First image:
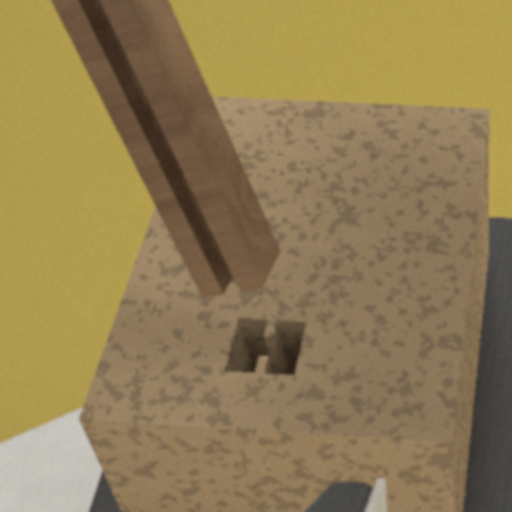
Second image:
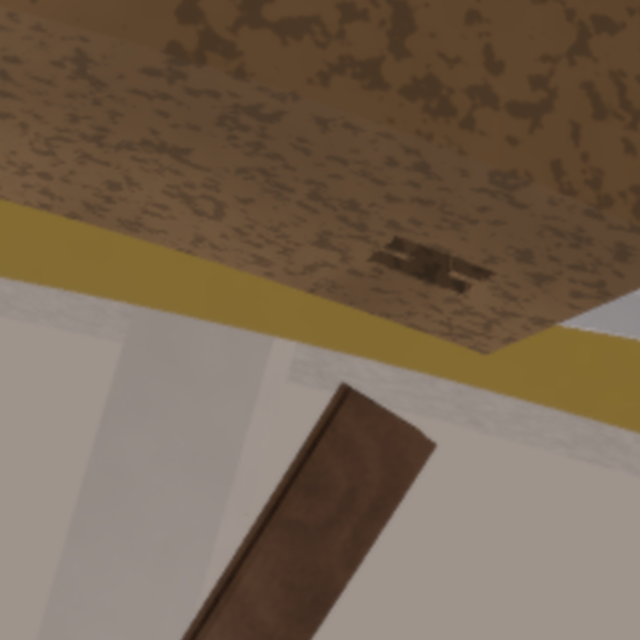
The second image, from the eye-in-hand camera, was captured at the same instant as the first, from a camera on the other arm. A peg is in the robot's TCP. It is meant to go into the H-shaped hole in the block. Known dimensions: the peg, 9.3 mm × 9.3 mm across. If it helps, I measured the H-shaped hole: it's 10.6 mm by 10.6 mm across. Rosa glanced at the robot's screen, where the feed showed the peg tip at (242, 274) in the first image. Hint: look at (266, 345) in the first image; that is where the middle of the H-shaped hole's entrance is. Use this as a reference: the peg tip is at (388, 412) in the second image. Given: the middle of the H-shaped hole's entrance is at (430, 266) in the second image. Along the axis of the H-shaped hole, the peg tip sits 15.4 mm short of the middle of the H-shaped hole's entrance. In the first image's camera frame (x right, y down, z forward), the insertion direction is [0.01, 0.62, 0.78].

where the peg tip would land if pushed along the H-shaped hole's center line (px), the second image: (426, 269)
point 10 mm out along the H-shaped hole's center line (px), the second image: (406, 359)
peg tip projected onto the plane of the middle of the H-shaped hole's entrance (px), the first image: (258, 344)
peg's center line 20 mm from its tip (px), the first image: (182, 149)
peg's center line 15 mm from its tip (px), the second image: (309, 537)
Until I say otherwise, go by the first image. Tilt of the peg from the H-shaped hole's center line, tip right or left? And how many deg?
11° right
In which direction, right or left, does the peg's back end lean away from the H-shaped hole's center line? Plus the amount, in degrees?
11° left
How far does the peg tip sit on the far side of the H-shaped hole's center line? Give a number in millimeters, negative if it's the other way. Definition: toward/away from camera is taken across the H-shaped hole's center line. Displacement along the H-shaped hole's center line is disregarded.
0.4
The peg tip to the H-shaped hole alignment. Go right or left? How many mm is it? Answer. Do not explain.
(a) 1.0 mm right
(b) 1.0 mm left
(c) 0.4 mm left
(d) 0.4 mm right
a
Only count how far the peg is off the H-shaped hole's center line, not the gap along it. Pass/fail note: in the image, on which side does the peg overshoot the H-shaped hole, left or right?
Left
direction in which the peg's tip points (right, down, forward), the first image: [0.28, 0.77, 0.57]
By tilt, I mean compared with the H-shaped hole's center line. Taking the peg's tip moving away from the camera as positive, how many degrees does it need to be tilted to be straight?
19°
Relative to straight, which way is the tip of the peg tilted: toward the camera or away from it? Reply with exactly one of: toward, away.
toward
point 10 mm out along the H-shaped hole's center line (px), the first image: (255, 300)
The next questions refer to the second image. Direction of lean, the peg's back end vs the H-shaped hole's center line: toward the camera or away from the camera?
away
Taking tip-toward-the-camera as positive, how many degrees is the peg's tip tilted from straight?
14 degrees
